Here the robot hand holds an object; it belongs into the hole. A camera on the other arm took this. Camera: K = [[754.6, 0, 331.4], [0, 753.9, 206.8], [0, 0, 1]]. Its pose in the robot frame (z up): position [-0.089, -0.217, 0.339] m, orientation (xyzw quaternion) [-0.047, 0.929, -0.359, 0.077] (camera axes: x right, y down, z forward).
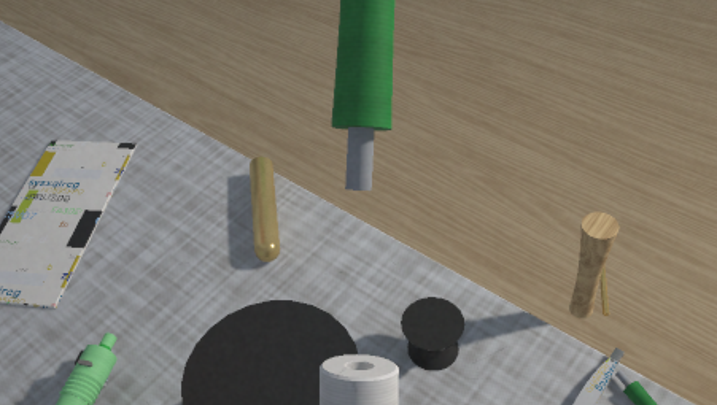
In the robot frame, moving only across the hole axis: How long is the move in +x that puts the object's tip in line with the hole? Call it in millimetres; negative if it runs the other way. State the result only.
-0.1
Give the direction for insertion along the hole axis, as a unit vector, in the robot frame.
[0.00, 0.67, -0.75]
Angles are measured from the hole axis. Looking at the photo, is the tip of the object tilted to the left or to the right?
To the left.
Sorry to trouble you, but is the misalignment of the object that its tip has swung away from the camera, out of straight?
No
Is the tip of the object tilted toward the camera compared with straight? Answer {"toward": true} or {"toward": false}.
{"toward": true}
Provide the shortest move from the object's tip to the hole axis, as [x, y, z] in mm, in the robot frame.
[-0.1, -2.5, -2.2]
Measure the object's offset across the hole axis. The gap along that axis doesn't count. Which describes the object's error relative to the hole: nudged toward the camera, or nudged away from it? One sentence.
It's nudged toward the camera.
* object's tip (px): (358, 190)
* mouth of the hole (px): (359, 365)
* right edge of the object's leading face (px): (371, 191)
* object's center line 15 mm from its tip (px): (363, 83)
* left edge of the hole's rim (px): (345, 365)
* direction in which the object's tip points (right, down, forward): [-0.05, 1.00, 0.03]
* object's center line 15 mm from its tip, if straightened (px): (360, 82)
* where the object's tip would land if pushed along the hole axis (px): (355, 372)
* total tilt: 5°
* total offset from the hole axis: 3.3 mm
